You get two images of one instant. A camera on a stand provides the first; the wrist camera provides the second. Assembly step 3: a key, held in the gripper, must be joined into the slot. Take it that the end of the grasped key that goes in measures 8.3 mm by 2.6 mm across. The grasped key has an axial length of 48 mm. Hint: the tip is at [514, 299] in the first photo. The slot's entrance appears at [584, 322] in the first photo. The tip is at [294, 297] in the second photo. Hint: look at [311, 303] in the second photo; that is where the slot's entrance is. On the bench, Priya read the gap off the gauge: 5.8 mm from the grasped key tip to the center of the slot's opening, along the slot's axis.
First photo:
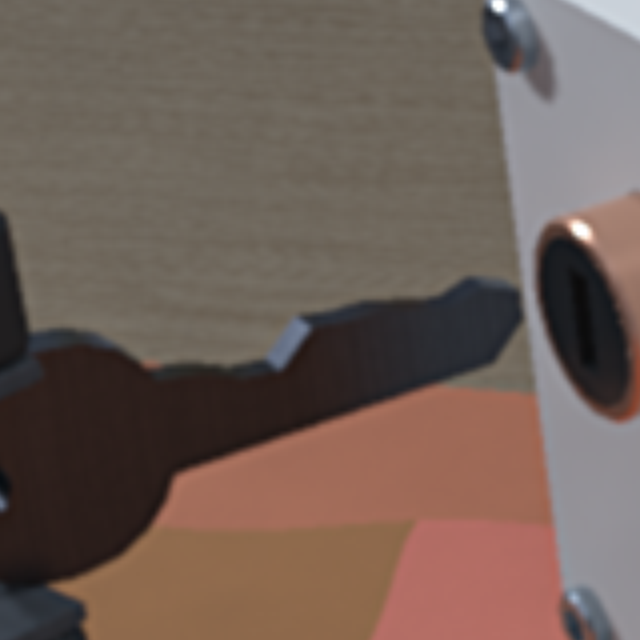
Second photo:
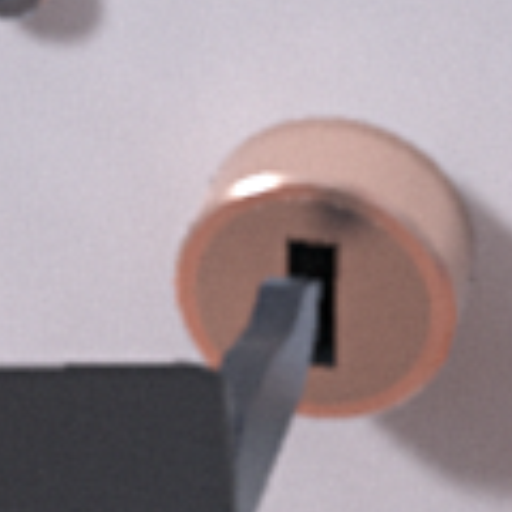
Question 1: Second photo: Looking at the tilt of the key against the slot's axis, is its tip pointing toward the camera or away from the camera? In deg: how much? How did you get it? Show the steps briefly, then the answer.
If it were straight, the key would be seen about 34° from end-on
It's seen about 34° from end-on
Its back end leans 34 - 34 = 0°
Final answer: 0°
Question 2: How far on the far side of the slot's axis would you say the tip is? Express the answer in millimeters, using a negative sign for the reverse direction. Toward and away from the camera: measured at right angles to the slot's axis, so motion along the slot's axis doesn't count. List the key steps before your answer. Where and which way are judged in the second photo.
The second photo: tip at [294, 297], slot at [311, 303]
The first photo: tip at [514, 299], slot at [584, 322]
Let g be the gap along the axis, d the offset away from the second photo's camera, and s the offset to the right in the second photo
s ≈ -1.1 mm
In the second photo it looks 0.0 mm out along the axis: 0.56 g + 0.83 d = 0.0
In the first photo it looks 4.5 mm out along the axis: 0.92 g + 0.29 d - 0.28 s = 4.5
Solving: g = 5.8 mm, d = -3.9 mm
Final answer: -3.9
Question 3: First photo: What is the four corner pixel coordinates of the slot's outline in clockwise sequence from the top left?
[568, 265], [587, 278], [599, 378], [580, 365]
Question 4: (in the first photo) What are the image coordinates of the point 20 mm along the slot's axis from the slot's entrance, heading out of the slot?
[355, 401]
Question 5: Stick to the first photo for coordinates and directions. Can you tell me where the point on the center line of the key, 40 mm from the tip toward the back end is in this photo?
[27, 464]
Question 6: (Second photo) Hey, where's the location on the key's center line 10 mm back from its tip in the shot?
[254, 393]
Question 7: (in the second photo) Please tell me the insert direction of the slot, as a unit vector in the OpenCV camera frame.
[0.26, -0.52, 0.82]
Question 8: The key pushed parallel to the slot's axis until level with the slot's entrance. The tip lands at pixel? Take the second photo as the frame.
[315, 246]
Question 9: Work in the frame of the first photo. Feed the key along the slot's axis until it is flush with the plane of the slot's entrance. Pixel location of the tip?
[579, 277]
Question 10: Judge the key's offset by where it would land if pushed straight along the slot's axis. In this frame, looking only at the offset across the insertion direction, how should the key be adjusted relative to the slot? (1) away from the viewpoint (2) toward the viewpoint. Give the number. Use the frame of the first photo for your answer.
1
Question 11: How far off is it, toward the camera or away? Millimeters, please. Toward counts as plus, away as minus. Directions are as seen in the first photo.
+2.0 mm
